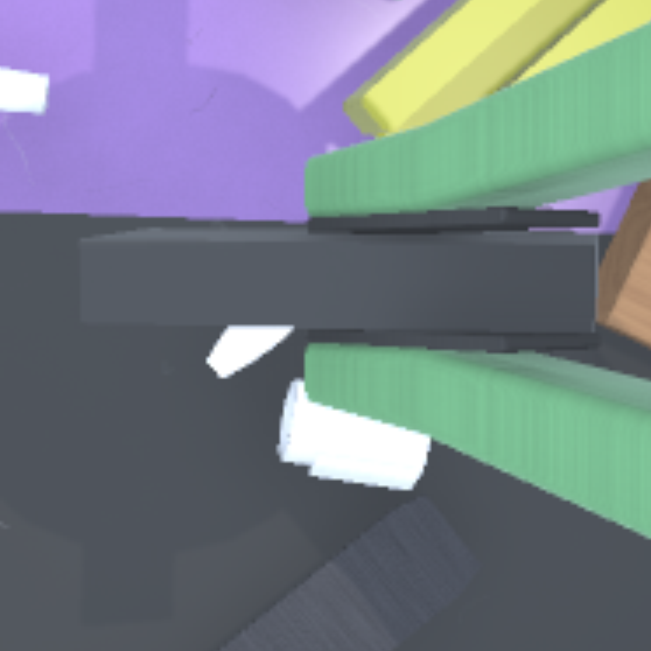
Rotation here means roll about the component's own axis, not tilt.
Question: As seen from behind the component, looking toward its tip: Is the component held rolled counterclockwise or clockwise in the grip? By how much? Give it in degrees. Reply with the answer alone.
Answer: Counterclockwise, 5°
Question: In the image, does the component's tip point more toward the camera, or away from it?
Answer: Away
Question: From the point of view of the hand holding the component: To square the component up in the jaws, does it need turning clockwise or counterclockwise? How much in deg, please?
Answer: Clockwise, 5°
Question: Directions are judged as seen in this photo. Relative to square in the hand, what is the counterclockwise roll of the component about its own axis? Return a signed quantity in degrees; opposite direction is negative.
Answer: +5
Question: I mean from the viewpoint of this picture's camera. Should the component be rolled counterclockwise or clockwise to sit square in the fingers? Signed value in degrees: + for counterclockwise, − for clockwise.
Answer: -5
